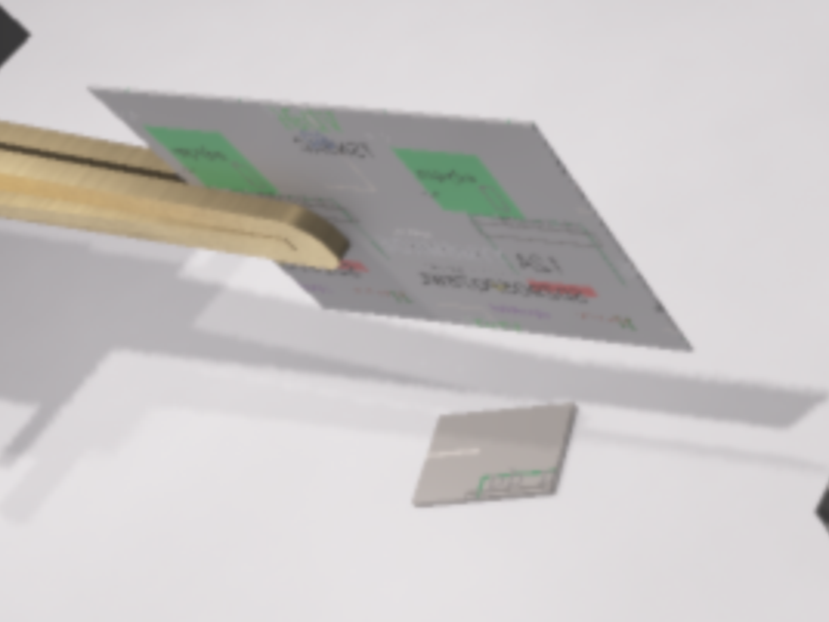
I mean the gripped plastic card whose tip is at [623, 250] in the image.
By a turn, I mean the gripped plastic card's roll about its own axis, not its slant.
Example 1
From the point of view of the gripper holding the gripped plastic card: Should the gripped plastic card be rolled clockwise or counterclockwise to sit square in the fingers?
clockwise
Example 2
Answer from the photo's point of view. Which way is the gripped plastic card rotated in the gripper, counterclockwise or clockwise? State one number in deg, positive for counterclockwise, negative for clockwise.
-2
